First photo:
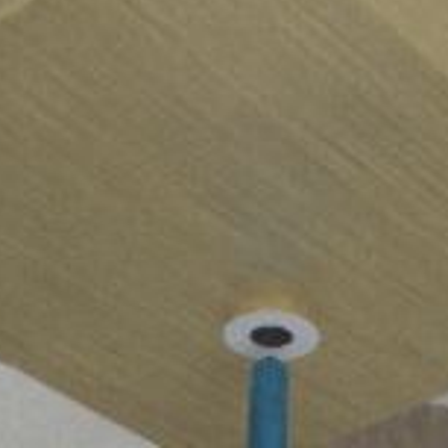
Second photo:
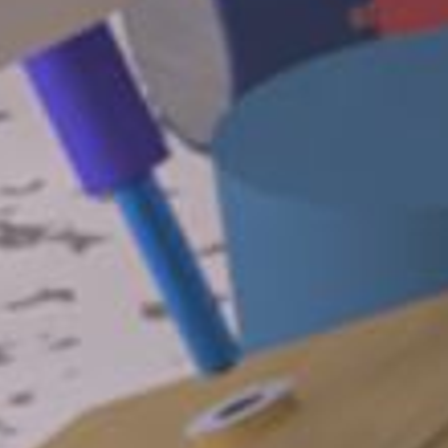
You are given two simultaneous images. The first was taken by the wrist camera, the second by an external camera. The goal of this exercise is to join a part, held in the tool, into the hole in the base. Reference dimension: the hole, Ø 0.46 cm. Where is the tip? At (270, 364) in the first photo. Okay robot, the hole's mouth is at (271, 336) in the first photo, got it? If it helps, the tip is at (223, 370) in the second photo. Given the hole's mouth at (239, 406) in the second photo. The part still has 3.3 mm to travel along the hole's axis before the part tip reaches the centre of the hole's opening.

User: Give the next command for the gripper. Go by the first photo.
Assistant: It's lined up and straight, so slide it straight in.
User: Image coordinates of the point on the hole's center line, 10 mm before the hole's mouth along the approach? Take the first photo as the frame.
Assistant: (268, 419)
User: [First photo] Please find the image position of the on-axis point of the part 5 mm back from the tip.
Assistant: (268, 405)
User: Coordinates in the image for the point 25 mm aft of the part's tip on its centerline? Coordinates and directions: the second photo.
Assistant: (92, 98)
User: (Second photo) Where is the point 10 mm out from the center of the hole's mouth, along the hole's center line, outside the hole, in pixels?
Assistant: (187, 298)
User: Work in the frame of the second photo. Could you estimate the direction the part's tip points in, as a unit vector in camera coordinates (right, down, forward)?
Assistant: [0.43, 0.90, 0.10]
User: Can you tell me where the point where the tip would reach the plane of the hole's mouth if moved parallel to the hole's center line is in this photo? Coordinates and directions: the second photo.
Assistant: (241, 406)
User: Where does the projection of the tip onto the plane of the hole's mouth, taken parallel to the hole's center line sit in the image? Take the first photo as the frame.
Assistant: (271, 337)
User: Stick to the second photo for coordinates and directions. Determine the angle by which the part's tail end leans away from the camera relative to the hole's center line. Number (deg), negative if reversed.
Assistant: 0
